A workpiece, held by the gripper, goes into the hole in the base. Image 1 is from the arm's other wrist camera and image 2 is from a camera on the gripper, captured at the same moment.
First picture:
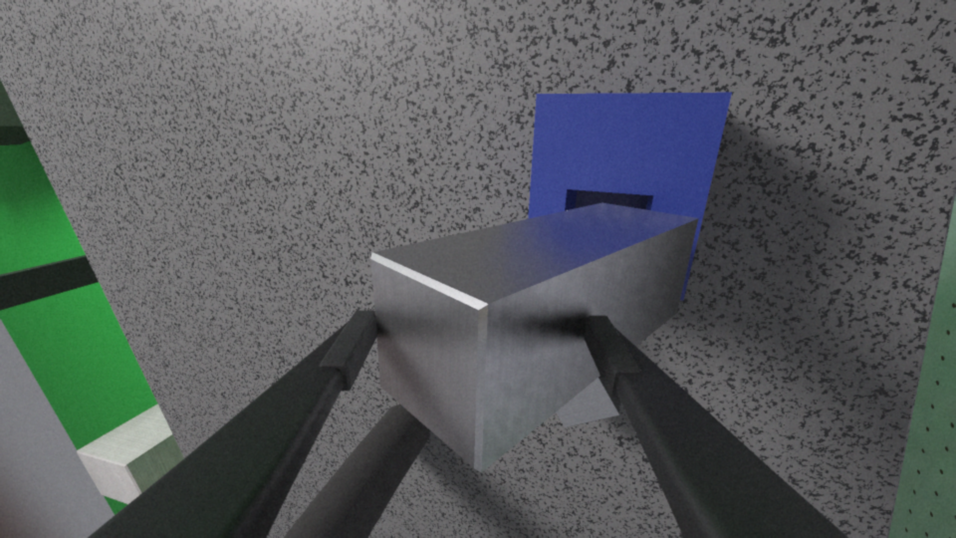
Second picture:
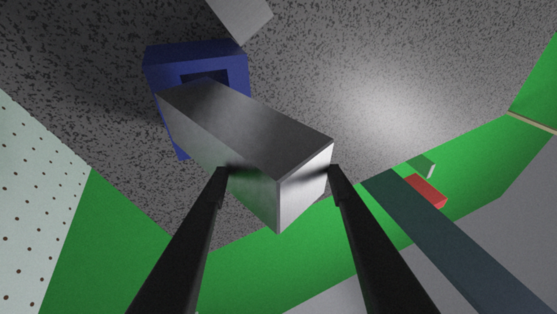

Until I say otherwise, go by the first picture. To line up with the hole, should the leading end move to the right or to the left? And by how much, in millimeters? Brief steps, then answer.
Leading end at [639, 255], hole at [603, 232]
Gap along the axis ≈ 25.0 mm
Pushed straight in, it lands at [639, 240]
Its miss has a component of 36.9 px to the right
Scale that way ≈ 2.07 px/mm
Offset = 36.9 / 2.07 = 17.8 mm
Final answer: 17.8 mm left
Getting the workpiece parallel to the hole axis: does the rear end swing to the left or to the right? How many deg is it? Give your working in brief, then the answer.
Leading end at [639, 255]
50 mm back along its center line: [579, 282]
If it were straight, that would be at [640, 298]
The difference has a component of 62.2 px to the left
At about 3.03 px/mm, that's 62.2 / 3.03 = 20.5 mm
Its rear end leans asin(20.5 / 50) = 24° that way, so its leading end points to the right
Final answer: 24° right
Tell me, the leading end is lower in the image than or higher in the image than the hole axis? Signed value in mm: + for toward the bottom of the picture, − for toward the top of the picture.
2.7
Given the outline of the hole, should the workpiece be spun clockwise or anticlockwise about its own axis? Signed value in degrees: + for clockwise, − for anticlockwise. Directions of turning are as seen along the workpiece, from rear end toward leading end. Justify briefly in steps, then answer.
Across its leading end, its midline runs from [632, 295] to [647, 212]
Matched to the hole, that would run from [632, 295] to [647, 212]
So it's rolled about 0°
Final answer: 0
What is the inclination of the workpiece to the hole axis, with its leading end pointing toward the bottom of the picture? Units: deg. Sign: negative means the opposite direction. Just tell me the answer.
1
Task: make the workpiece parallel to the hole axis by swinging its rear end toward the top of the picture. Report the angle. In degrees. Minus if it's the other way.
-1
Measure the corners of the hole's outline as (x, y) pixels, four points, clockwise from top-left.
[566, 189], [653, 195], [639, 275], [559, 264]
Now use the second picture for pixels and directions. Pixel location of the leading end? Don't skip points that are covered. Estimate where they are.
[188, 108]
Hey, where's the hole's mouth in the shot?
[207, 95]
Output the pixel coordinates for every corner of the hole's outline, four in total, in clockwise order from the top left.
[176, 75], [226, 68], [233, 111], [190, 119]
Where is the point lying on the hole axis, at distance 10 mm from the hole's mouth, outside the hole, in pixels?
[209, 99]
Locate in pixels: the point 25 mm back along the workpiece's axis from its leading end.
[205, 120]
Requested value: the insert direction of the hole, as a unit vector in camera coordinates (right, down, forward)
[-0.37, -0.60, 0.71]
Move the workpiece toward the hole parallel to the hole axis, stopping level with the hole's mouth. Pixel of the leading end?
[186, 96]
